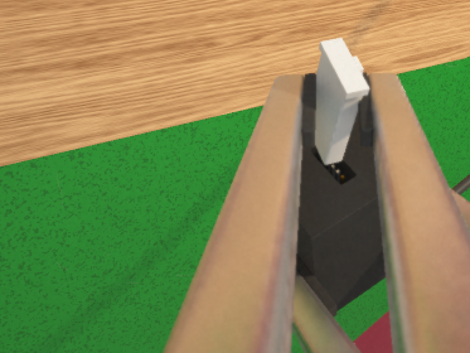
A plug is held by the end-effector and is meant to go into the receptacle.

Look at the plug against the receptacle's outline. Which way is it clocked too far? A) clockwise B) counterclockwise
A

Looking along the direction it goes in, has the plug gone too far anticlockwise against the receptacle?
No

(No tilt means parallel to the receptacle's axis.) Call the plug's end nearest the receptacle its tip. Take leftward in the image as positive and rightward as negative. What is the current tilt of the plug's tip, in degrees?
10.8°

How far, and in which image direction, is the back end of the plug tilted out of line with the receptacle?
10.8° to the right

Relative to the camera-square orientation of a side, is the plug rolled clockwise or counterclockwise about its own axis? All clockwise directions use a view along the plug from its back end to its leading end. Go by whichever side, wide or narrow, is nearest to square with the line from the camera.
Counterclockwise

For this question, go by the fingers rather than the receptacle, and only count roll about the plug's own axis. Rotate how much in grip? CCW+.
-21.9°

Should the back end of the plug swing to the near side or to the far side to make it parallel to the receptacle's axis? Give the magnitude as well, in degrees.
Far side, 3.8°

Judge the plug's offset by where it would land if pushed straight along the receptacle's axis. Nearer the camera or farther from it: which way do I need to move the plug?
Farther from it.

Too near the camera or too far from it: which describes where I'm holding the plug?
Too near the camera.

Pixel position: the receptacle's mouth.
(332, 162)

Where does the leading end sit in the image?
(322, 141)

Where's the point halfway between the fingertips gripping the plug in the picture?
(336, 80)

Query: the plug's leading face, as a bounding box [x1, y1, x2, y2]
[304, 117, 342, 165]

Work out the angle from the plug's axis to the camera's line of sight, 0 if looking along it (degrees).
36.6°

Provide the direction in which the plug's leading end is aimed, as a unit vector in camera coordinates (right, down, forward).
[-0.13, 0.67, 0.73]

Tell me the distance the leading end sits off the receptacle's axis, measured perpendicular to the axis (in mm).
4.0 mm
